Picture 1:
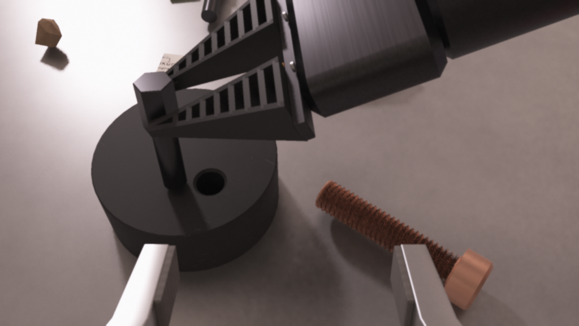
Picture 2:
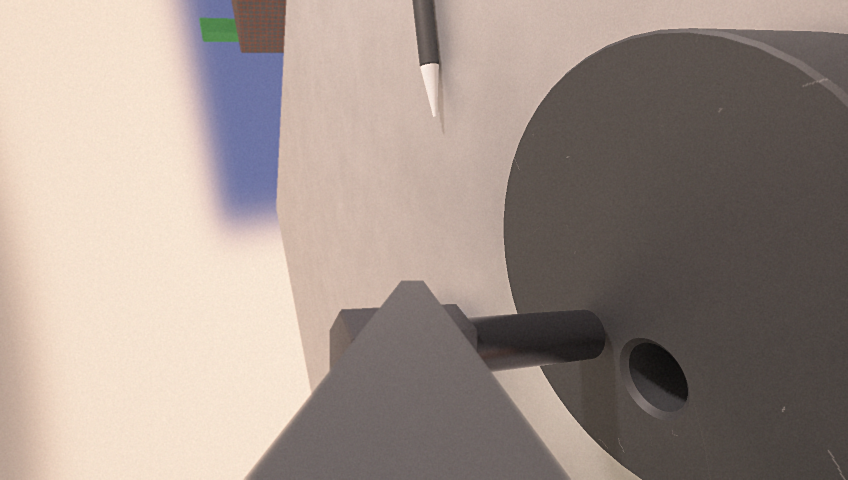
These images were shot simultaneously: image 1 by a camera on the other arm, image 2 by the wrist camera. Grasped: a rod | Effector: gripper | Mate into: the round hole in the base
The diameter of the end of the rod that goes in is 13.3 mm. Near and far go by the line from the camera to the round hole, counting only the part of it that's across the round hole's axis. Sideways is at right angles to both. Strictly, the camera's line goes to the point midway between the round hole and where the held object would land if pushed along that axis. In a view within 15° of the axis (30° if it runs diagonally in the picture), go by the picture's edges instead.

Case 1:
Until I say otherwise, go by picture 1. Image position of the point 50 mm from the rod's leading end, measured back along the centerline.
(159, 111)

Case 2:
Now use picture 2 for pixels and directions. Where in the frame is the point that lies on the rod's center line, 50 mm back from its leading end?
(420, 350)

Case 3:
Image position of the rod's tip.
(586, 334)

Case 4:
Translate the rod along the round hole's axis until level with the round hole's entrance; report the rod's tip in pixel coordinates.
(594, 331)

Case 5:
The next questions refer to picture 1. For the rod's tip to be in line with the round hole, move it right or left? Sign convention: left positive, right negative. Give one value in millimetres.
-19

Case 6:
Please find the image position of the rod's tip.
(175, 181)

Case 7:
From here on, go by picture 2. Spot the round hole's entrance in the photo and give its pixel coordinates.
(651, 378)

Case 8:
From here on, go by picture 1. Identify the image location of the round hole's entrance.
(210, 182)

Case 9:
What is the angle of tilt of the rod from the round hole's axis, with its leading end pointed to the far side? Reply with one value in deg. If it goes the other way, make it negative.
-11

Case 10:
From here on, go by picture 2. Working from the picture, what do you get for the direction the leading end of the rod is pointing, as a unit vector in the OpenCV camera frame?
[0.90, 0.02, 0.44]

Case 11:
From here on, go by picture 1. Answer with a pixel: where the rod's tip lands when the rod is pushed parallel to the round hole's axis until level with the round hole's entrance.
(176, 184)

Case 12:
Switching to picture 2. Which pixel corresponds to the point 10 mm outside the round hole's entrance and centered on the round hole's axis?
(620, 390)

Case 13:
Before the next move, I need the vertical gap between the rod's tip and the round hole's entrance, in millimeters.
3 mm

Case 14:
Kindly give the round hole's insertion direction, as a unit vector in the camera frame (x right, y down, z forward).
[0.92, -0.16, 0.37]

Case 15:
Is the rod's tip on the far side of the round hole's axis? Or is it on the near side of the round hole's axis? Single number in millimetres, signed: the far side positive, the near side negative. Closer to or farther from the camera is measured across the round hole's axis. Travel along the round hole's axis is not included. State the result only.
12
